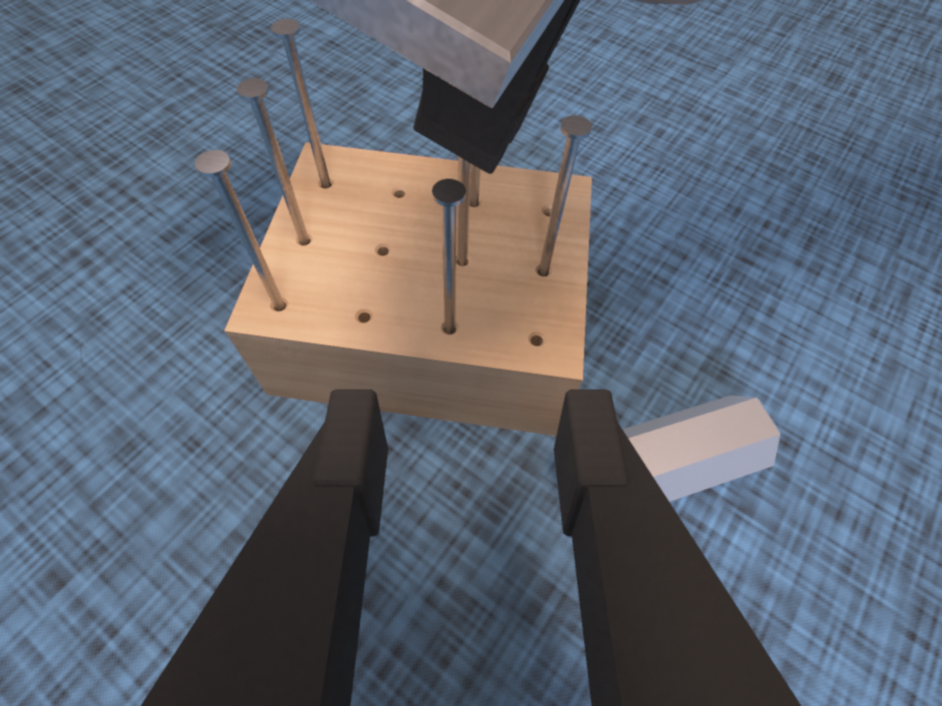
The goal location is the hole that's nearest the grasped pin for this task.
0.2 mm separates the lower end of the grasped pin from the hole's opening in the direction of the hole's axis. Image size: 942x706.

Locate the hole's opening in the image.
x=462, y=260

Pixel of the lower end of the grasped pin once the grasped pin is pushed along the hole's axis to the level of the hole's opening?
x=462, y=266

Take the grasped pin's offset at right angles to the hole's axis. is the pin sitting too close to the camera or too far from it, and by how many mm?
too close to the camera, 2 mm

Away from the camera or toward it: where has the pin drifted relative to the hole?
Toward it

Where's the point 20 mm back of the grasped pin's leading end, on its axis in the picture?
x=463, y=218

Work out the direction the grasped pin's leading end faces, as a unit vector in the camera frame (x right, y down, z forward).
[-0.03, 0.50, 0.87]

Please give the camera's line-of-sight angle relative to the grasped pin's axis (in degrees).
38.9

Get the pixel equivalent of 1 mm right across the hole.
3.4

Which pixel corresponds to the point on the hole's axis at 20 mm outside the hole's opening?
x=464, y=211

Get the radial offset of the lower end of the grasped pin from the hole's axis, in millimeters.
2
